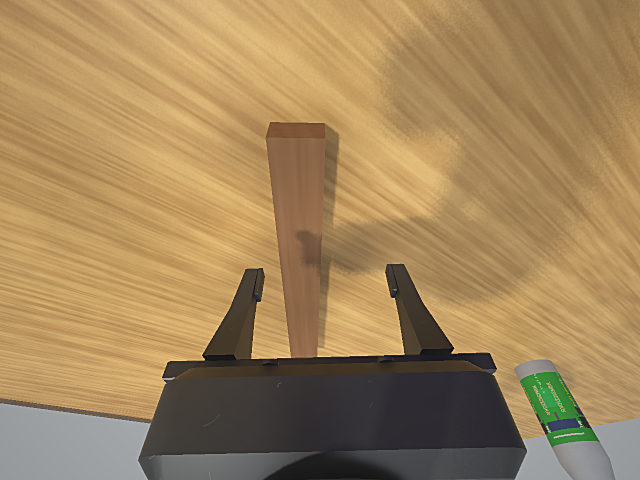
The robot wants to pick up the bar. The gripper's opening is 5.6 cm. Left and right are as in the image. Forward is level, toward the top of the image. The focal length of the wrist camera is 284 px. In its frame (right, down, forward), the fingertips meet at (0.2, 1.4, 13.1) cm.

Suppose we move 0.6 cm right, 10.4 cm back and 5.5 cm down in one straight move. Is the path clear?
No

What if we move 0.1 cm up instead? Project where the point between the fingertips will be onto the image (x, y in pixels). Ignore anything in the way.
(324, 271)

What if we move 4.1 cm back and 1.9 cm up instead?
(324, 349)
